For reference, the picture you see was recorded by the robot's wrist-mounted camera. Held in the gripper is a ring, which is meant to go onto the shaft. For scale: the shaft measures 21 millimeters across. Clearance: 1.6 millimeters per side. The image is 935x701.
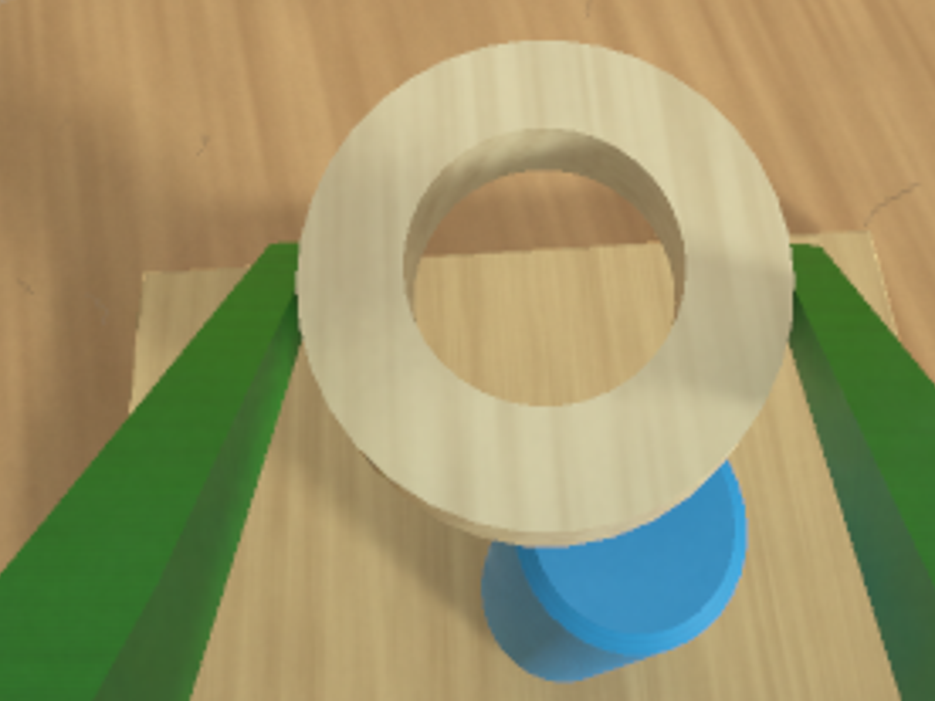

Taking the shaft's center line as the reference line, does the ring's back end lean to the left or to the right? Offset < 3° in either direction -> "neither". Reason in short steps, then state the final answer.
Leading end at (544, 292)
10 mm back along its center line: (544, 258)
If it were straight, that would be at (555, 255)
The difference has a component of 10.9 px to the left
At about 11.57 px/mm, that's 10.9 / 11.57 = 0.9 mm
Its back end leans asin(0.9 / 10) = 5° that way, so its leading end points to the right
So: left
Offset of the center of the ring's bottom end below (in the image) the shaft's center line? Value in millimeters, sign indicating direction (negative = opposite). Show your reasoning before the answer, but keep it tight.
Leading end at (544, 292), shaft at (632, 515)
Gap along the axis ≈ 4.4 mm
Pushed straight on, it lands at (540, 307)
Its miss has a component of 205.8 px toward the top of the picture
Scale that way ≈ 11.36 px/mm
Offset = 205.8 / 11.36 = 18.1 mm
So: -18.1
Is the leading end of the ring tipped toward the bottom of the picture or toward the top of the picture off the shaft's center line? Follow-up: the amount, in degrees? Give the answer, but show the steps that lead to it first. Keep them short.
Leading end at (544, 292)
10 mm back along its center line: (544, 258)
If it were straight, that would be at (555, 255)
The difference has a component of 2.8 px toward the bottom of the picture
At about 11.33 px/mm, that's 2.8 / 11.33 = 0.2 mm
Its back end leans asin(0.2 / 10) = 1° that way, so its leading end points toward the top of the picture
So: 1° up
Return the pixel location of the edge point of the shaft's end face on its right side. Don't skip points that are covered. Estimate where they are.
(734, 516)
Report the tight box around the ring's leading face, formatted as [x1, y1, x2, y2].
[318, 87, 772, 546]
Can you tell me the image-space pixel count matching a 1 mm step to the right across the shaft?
11.3
